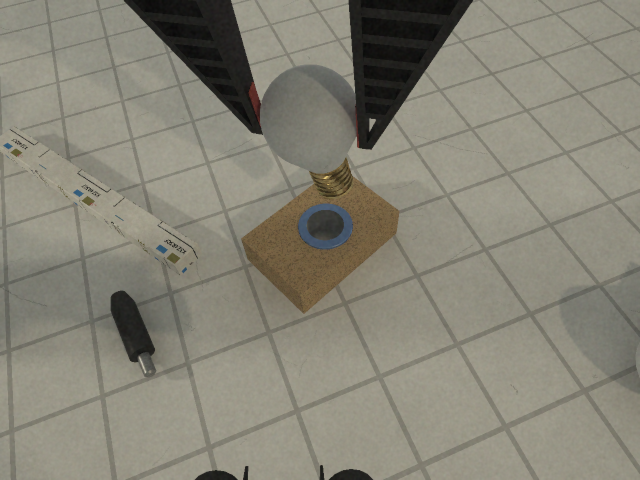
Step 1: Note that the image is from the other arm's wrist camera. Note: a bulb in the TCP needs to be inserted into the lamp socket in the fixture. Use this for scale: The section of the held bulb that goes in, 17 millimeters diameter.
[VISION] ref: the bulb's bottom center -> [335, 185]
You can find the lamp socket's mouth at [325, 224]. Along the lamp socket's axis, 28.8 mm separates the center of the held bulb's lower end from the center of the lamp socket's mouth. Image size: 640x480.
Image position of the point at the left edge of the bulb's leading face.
[318, 189]
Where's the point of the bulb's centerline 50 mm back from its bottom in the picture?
[301, 93]
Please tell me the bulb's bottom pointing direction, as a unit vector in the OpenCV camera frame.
[0.27, 0.58, 0.77]
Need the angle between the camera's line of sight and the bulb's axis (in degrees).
45 degrees
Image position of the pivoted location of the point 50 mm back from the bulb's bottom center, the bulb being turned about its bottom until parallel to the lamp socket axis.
[332, 94]
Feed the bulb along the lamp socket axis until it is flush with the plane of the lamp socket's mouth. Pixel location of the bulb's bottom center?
[336, 224]
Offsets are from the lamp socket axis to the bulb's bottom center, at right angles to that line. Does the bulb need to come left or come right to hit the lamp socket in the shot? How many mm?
Left, 5.6 mm
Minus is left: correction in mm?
-5.6 mm
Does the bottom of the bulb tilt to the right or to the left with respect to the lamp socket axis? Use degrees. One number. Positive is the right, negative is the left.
+13
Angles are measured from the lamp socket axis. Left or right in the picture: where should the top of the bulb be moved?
Right
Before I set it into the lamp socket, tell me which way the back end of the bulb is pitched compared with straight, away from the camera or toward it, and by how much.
Away from the camera by 4°
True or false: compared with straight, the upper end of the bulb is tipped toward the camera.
False
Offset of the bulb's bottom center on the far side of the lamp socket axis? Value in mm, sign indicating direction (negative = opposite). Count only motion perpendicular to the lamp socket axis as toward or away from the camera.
+0.1
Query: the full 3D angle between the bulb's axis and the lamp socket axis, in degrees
13 degrees
